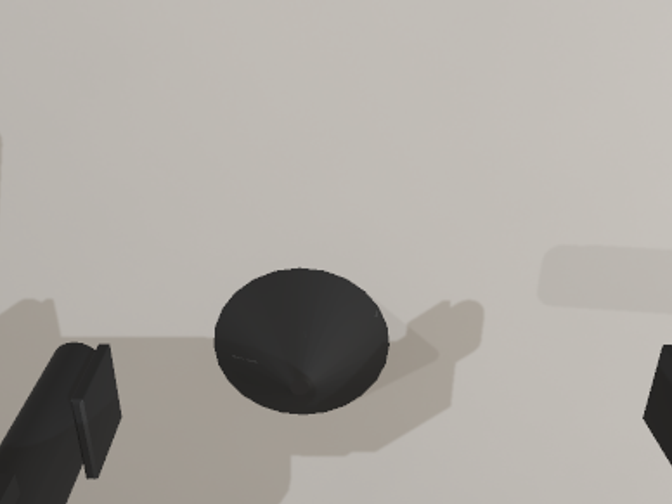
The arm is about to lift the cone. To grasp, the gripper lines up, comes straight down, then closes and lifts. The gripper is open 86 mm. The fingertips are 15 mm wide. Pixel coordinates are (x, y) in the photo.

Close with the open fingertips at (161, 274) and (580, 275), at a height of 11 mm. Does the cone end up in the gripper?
No.
